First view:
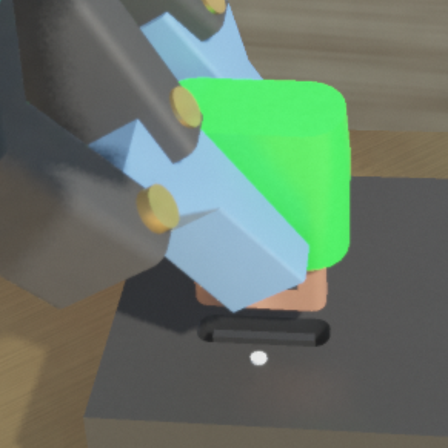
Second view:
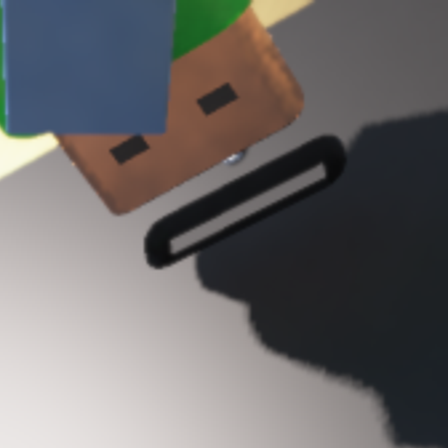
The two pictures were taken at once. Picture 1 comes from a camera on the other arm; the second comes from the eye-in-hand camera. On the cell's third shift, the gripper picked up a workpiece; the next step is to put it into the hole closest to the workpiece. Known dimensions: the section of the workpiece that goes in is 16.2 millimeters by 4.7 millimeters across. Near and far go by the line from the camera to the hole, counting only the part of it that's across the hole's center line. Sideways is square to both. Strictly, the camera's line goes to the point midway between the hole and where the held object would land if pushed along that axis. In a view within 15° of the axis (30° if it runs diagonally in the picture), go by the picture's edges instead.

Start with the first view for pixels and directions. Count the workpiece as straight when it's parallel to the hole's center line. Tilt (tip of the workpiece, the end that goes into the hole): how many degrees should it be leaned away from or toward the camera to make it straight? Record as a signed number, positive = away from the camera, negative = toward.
-9°
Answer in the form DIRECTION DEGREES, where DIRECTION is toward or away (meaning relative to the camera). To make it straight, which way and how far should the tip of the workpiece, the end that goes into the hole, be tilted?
toward 9
